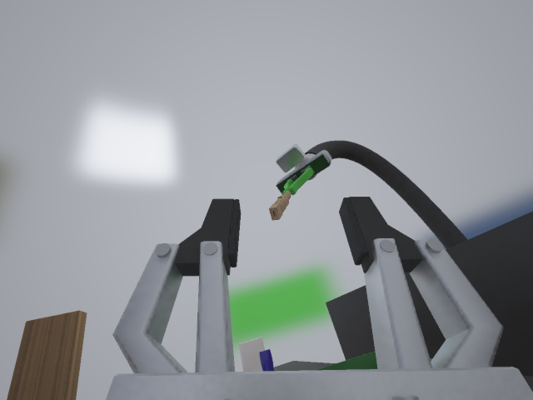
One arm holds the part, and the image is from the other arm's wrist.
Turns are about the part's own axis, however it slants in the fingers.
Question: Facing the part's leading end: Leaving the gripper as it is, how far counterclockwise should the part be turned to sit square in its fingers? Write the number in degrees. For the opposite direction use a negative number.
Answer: 21
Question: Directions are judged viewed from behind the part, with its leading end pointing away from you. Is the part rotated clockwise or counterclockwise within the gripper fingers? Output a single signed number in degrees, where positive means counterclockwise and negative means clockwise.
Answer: 21
